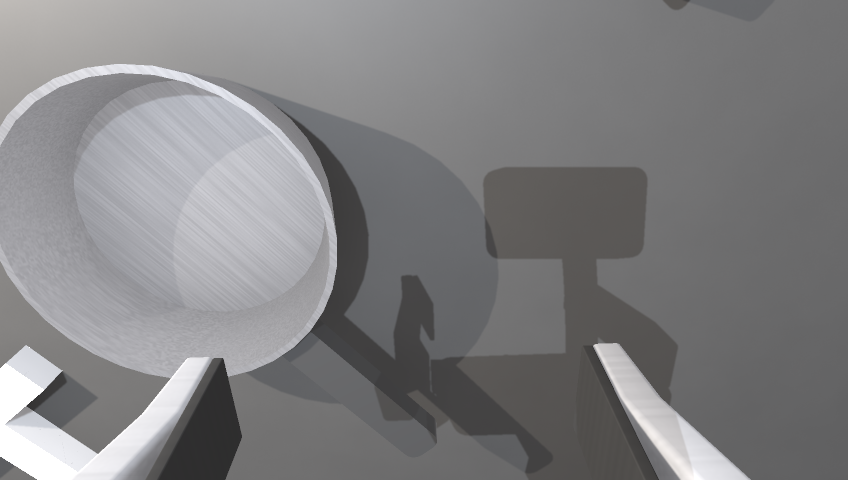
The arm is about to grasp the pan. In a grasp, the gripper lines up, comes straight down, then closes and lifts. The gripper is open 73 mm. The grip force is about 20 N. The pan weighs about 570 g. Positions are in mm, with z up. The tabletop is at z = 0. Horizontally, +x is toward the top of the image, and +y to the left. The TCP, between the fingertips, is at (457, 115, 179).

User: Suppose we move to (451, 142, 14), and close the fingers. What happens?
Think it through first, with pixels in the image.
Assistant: Open fingertips: (284, 178) and (431, 173)
Their height above the table: 14 mm
Way in: clear.
The fingers overlap it by 34 mm from their tips.
Width at the pads: 14 mm
Once gripped, the pads press on it about 10° from head-on.
Weight: about 570 g
Center of mass: (202, 225), 70 mm horizontally from the middle of where it's gripped
That's more twist than the pads can resist.
Answer: It swings in the fingers, since they grip too far from its center of mass.

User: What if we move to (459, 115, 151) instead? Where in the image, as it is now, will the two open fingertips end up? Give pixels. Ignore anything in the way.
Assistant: (267, 314) and (548, 305)

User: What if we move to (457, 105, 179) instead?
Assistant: (281, 397) and (623, 386)

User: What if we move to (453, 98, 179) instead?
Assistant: (318, 412) and (655, 401)

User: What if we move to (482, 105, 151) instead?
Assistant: (295, 237) and (598, 226)

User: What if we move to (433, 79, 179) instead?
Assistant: (406, 476) and (720, 465)

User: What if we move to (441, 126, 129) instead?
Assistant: (258, 326) and (493, 318)

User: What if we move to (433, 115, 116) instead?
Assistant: (303, 324) and (517, 317)
